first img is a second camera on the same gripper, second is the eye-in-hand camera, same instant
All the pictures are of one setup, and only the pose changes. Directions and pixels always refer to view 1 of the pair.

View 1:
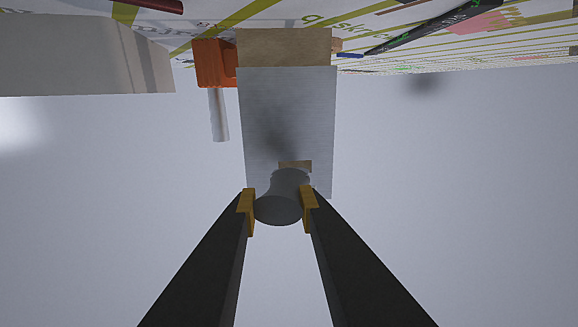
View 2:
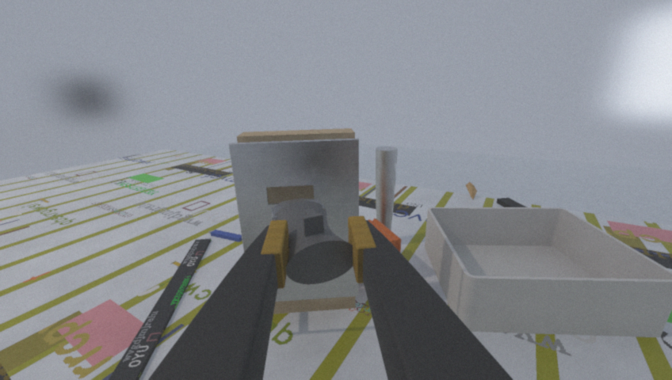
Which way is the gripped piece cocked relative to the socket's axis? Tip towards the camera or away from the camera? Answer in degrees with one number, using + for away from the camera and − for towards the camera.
4
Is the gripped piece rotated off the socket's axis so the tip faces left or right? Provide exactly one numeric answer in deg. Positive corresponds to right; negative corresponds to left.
14
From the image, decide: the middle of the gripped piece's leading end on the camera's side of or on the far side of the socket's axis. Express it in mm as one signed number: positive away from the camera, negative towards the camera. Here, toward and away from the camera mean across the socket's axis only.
-1.7
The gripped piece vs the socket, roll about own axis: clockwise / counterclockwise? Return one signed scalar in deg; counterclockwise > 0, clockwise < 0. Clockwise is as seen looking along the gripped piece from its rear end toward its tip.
2
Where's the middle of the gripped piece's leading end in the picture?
(294, 169)
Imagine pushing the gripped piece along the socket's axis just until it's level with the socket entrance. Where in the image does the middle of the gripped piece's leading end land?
(293, 165)
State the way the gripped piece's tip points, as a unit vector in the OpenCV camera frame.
[0.18, -0.31, 0.93]

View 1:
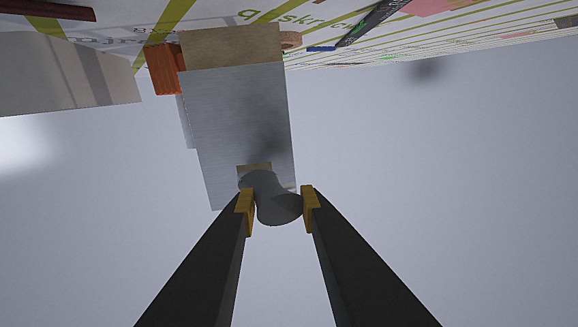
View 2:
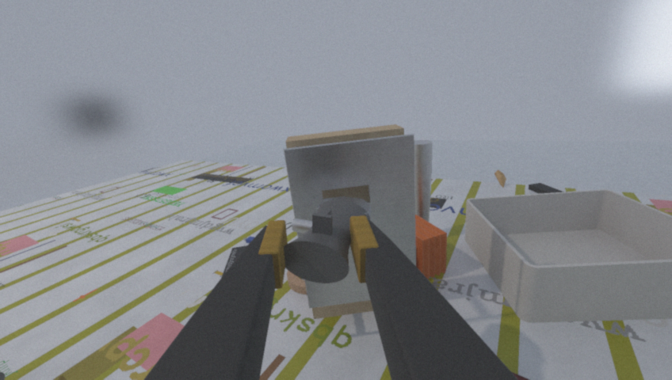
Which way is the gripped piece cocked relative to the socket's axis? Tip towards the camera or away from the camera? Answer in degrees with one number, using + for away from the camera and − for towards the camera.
8
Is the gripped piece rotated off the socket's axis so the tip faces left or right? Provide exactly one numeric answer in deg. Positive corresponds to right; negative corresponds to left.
-20
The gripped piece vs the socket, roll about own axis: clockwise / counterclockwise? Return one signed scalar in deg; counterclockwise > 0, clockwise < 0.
-7
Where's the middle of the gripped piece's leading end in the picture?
(250, 172)
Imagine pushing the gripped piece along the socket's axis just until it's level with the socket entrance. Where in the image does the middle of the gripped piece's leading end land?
(250, 169)
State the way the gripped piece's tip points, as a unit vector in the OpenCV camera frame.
[-0.43, -0.27, 0.86]

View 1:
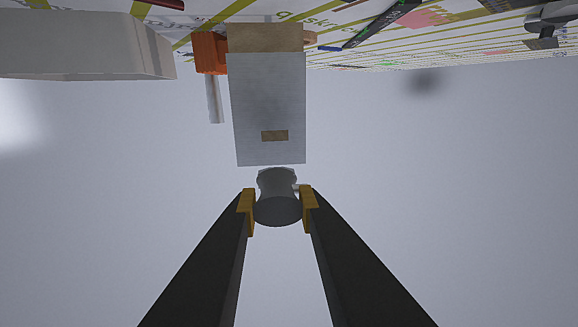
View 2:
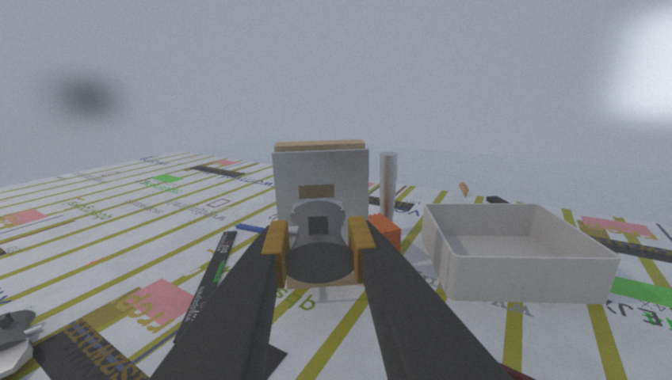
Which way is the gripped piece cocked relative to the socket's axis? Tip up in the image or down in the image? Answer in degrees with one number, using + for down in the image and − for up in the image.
0
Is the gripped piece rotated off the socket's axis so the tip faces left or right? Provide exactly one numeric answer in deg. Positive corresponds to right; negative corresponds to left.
0
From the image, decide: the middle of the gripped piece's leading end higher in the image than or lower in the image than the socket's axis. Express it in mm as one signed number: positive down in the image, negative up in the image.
14.5
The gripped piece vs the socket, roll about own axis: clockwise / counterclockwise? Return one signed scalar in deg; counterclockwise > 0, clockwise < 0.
0
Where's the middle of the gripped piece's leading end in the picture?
(276, 169)
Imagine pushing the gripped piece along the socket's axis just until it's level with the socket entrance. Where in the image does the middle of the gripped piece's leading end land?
(275, 149)
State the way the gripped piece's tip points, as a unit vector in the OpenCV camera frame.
[-0.07, -0.32, 0.94]
